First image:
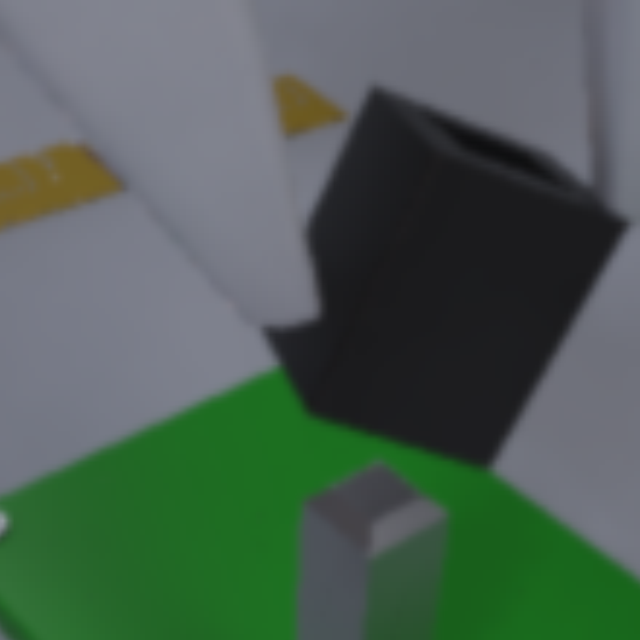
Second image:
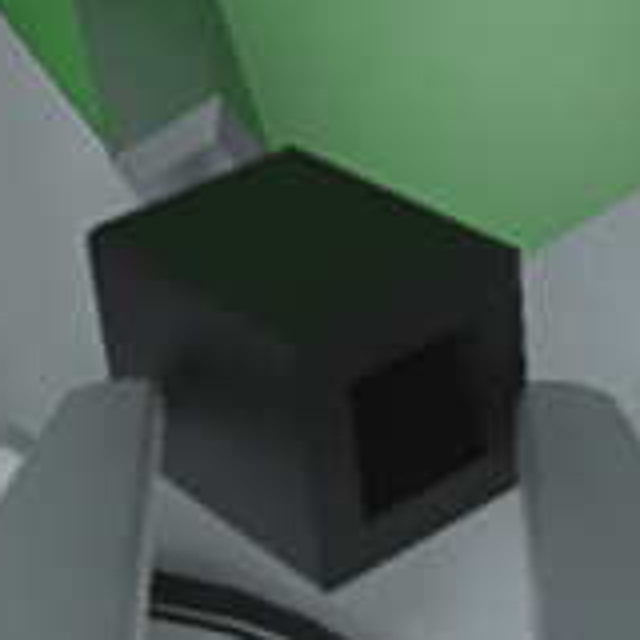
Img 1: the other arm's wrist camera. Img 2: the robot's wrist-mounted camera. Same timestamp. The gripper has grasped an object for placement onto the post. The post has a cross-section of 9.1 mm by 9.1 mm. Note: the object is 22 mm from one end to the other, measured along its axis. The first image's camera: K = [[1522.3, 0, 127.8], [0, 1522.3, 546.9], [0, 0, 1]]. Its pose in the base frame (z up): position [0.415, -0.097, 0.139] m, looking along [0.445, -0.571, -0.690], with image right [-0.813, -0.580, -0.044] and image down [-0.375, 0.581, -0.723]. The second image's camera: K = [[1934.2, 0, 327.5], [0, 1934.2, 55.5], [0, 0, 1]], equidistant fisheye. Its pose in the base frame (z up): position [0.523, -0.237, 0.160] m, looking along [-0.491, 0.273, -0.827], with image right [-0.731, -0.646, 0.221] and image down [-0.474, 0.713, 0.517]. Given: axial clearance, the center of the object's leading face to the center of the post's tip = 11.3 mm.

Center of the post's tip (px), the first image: (376, 492)
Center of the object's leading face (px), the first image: (369, 397)
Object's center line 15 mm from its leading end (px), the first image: (455, 230)
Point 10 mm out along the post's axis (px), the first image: (385, 401)
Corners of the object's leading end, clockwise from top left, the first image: (255, 325), (425, 380), (492, 474), (304, 417)
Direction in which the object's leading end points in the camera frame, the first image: [-0.37, 0.81, 0.45]
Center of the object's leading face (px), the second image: (207, 296)
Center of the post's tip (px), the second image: (201, 185)
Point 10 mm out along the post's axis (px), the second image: (226, 272)
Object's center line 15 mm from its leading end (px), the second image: (350, 380)
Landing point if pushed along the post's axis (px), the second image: (180, 198)
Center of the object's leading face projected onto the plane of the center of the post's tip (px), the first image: (361, 500)
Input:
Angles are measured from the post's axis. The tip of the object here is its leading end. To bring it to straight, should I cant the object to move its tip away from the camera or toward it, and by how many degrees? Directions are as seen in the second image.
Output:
Tip toward the camera, 7°
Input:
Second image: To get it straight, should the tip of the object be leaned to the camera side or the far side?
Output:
Lean it 7° to the camera side.
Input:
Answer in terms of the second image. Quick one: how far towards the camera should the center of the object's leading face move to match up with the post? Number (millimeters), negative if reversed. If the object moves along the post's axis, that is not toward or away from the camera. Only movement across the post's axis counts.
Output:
0.6
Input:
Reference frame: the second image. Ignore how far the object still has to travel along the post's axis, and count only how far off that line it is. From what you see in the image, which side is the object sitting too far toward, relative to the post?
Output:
The left
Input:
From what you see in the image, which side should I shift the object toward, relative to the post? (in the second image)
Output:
The right
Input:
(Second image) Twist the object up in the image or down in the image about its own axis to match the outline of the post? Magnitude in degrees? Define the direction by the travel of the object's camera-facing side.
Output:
28° down
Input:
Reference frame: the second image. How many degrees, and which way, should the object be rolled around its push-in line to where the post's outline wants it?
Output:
28° counterclockwise.
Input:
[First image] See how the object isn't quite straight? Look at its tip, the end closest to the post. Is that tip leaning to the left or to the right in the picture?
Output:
Left
